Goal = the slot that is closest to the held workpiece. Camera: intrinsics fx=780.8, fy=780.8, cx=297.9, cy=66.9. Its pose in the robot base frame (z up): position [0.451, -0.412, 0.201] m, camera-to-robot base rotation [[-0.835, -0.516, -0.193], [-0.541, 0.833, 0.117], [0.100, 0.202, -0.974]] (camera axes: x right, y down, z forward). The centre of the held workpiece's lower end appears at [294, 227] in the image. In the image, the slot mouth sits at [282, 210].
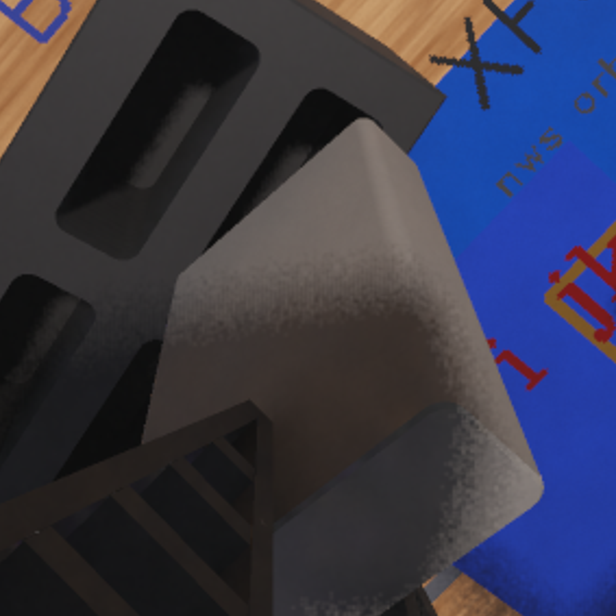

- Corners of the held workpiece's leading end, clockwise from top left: [174, 281], [363, 114], [420, 171], [231, 330]
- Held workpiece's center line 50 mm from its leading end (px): [303, 437]
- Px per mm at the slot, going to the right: 5.1
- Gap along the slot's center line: 12.7 mm
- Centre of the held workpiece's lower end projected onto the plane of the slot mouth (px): [288, 201]

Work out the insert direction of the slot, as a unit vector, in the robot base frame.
[0.00, 0.00, -1.00]

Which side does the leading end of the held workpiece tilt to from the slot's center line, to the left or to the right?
Right

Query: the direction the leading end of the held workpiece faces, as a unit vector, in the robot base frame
[0.00, -0.13, -0.99]

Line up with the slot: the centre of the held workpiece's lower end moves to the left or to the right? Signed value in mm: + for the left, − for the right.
1.5

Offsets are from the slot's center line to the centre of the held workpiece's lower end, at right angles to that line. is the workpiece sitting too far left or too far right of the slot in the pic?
too far right

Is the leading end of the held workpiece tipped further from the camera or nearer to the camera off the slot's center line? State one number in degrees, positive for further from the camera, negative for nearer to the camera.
-5

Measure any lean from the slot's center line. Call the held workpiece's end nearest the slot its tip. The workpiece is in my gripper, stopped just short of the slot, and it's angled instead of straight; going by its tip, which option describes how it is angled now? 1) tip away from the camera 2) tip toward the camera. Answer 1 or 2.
2

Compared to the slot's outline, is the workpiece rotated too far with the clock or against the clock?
with

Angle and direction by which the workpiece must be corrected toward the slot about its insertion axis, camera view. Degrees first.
13° counterclockwise
